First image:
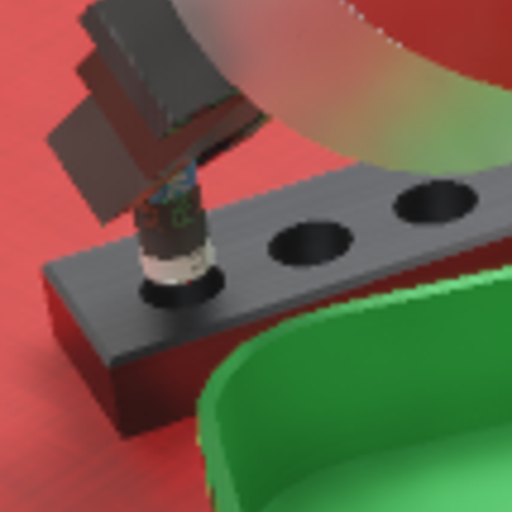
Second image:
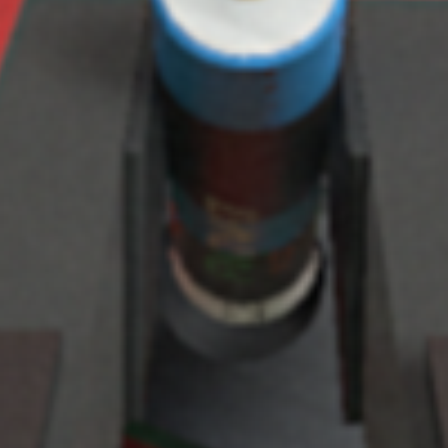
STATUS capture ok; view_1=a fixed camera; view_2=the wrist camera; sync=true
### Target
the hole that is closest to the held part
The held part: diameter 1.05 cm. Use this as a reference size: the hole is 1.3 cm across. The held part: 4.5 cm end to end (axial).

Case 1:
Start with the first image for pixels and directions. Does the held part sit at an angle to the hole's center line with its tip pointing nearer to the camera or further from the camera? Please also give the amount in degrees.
2° further
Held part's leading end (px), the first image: [179, 264]
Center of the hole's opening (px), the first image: [182, 285]
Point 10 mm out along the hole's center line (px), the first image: [172, 228]
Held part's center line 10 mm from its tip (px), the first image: [168, 209]
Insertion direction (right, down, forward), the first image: [0.12, 0.87, 0.48]
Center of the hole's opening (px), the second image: [239, 270]
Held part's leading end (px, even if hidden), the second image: [244, 250]
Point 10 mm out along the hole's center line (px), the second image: [244, 220]
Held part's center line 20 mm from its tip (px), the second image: [246, 145]
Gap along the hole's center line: 3.4 mm
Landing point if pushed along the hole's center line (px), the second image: [243, 266]
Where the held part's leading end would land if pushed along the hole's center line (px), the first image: [182, 284]

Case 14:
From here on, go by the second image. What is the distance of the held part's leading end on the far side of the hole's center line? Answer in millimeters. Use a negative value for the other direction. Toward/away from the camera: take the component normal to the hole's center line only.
+0.3

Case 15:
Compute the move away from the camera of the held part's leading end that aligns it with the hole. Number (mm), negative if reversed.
-0.3
